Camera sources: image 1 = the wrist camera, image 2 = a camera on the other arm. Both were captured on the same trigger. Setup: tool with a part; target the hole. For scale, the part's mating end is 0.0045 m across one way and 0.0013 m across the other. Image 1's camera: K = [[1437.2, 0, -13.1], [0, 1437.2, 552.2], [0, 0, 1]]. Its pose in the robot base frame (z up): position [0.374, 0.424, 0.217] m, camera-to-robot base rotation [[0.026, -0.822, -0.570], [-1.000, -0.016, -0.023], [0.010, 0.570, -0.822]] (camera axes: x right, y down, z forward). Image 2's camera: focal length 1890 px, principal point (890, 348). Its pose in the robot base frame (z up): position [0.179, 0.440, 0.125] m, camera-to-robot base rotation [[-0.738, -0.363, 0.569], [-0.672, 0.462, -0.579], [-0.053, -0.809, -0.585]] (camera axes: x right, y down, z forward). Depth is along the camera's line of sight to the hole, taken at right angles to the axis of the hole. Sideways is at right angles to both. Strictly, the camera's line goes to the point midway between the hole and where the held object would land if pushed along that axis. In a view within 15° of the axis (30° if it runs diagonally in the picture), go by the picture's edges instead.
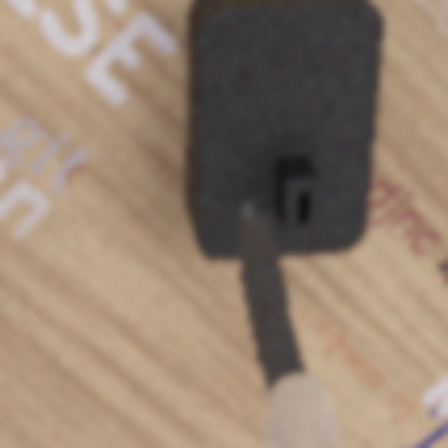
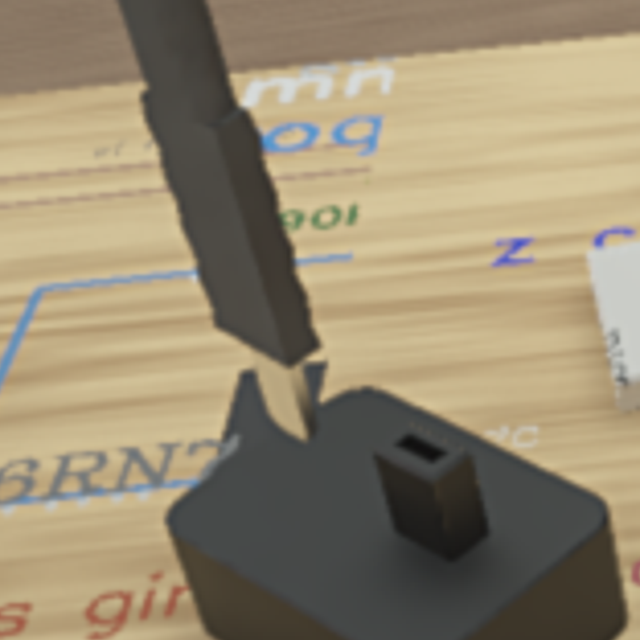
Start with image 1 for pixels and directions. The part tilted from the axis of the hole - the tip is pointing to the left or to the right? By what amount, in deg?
4° right
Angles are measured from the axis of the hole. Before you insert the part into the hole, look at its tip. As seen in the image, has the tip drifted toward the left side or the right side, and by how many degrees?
The right side, 4 degrees
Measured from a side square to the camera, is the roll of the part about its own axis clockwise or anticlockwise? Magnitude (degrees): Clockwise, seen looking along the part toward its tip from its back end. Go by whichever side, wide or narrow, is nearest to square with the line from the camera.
Hard to tell from this view: somewhere between 37° clockwise and 4° clockwise. I'd look again from closer, or from another side.
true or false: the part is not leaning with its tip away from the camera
true
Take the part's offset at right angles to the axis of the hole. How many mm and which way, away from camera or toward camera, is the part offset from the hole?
6.2 mm toward the camera.
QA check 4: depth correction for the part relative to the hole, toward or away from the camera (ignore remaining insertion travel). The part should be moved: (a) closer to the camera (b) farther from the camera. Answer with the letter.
b
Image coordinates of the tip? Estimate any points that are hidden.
(245, 215)
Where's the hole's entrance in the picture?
(304, 207)
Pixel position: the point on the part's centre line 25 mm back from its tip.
(267, 305)
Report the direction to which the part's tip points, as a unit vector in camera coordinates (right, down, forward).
[0.03, -0.62, 0.78]
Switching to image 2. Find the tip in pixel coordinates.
(297, 430)
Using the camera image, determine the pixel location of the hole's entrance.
(420, 448)
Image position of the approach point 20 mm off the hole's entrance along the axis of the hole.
(372, 256)
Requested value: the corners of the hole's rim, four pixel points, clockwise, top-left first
(392, 444), (409, 432), (449, 452), (432, 464)
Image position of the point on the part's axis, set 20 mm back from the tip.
(236, 236)
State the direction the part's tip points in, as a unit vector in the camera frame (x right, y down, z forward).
[0.03, 0.76, 0.64]
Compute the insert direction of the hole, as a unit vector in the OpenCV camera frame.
[0.05, 0.81, 0.58]
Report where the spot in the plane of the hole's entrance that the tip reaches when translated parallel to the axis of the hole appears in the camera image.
(318, 497)
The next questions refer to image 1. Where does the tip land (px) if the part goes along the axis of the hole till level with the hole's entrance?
(237, 195)
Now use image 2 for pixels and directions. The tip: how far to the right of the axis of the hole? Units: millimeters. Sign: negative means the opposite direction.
-9.3
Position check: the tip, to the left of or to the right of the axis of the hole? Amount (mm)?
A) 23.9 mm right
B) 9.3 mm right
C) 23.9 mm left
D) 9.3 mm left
D
